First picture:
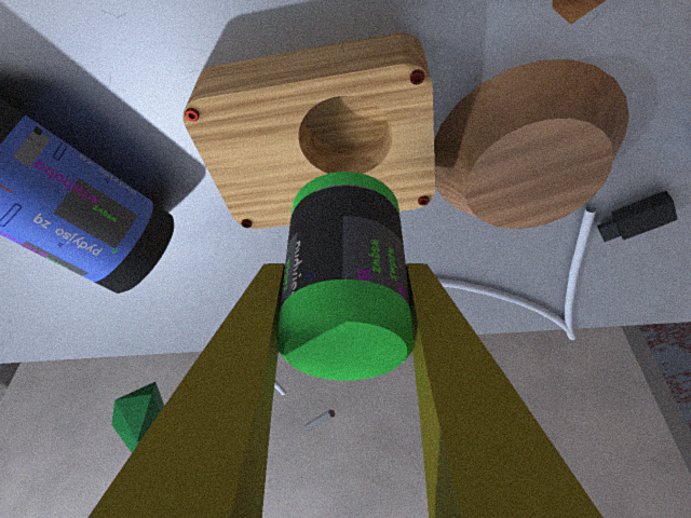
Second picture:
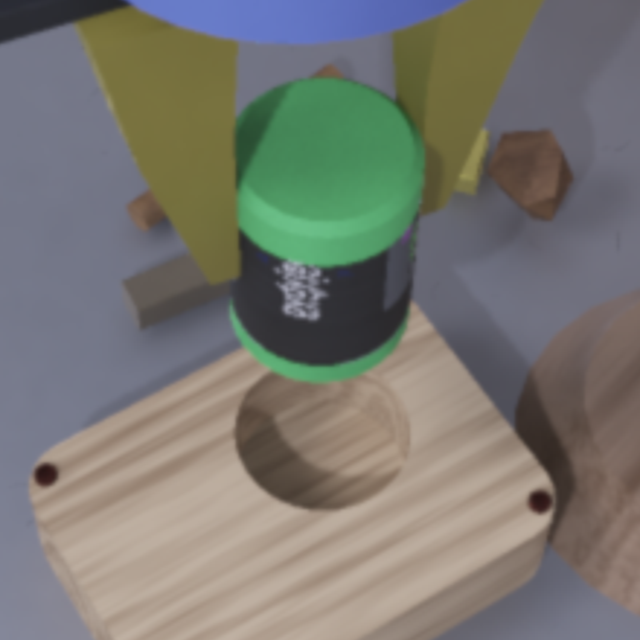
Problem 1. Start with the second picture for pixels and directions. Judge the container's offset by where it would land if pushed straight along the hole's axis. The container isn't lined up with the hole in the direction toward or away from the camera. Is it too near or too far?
Too far

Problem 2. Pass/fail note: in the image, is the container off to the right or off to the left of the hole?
Off to the left

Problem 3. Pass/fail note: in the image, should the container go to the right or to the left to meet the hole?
To the right

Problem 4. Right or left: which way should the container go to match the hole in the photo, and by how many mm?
Right, 1.4 mm
